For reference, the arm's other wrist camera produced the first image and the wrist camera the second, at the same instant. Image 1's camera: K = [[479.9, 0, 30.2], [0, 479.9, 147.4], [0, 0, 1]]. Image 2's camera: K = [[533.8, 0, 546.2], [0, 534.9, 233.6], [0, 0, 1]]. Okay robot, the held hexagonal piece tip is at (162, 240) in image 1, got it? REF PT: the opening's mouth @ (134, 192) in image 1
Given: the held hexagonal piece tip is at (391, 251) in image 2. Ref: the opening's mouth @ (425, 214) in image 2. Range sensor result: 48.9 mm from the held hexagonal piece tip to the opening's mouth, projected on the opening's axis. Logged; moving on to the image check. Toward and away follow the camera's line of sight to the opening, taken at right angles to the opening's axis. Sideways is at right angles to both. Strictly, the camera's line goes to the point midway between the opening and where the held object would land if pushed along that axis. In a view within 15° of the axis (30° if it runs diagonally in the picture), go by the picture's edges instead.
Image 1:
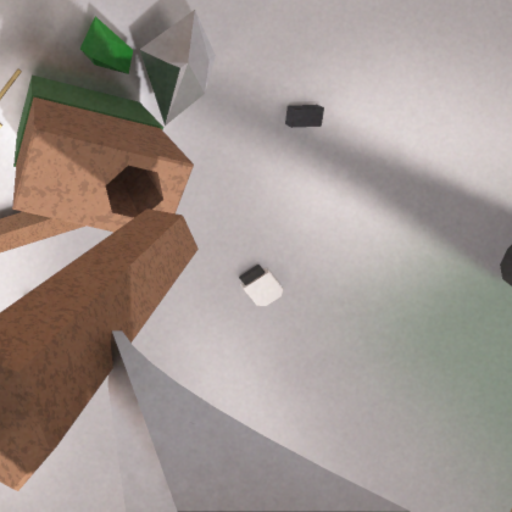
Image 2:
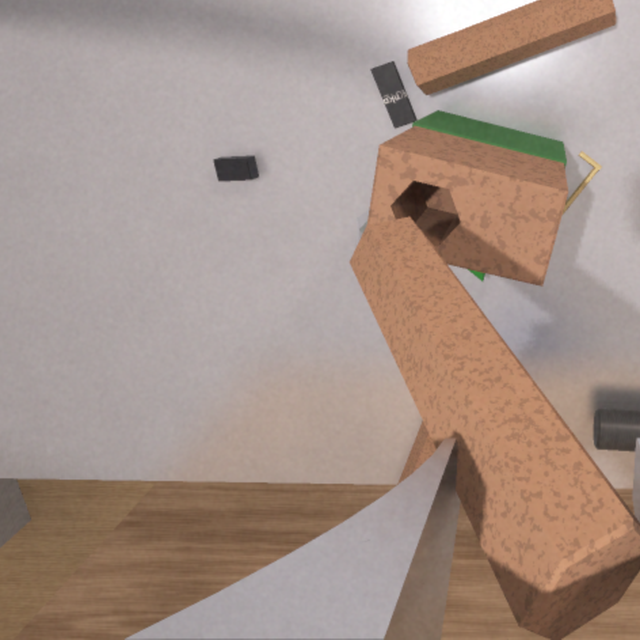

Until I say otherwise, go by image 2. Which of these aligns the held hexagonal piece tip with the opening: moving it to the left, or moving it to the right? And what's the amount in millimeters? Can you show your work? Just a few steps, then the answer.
Tip at (391, 251), opening at (425, 214)
Gap along the axis ≈ 48.9 mm
Pushed straight in, it lands at (421, 213)
Its miss has a component of 4.1 px to the left
Scale that way ≈ 2.25 px/mm
Offset = 4.1 / 2.25 = 1.8 mm
So: 1.8 mm right
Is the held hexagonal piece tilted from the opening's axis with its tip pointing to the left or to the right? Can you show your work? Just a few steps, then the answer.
Tip at (391, 251)
50 mm back along its center line: (440, 332)
If it were straight, that would be at (340, 316)
The difference has a component of 89.6 px to the right
At about 3.59 px/mm, that's 89.6 / 3.59 = 25.0 mm
Its tail end leans asin(25.0 / 50) = 30° that way, so its tip points to the left
So: left
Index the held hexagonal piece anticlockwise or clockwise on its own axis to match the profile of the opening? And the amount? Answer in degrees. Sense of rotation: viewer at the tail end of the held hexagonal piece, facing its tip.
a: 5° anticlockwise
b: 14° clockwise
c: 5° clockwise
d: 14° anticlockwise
b
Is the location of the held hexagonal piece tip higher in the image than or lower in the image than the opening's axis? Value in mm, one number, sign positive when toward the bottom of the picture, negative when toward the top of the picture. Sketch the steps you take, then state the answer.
Tip at (391, 251), opening at (425, 214)
Gap along the axis ≈ 48.9 mm
Pushed straight in, it lands at (421, 213)
Its miss has a component of 1.0 px toward the top of the picture
Scale that way ≈ 2.17 px/mm
Offset = 1.0 / 2.17 = 0.5 mm
So: -0.5
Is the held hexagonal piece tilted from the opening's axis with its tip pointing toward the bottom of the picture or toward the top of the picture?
up
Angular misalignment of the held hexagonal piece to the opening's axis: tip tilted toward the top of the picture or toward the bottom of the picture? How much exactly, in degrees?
11° up
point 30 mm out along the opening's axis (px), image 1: (148, 219)
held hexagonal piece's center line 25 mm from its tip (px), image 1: (145, 258)
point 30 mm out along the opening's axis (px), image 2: (409, 235)
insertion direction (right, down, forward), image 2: [0.00, -0.32, 0.95]
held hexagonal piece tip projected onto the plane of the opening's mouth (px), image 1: (138, 193)
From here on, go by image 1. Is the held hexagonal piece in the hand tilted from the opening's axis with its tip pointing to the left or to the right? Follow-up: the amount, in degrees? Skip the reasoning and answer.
21° right
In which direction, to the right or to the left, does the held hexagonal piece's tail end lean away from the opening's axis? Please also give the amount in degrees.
21° left
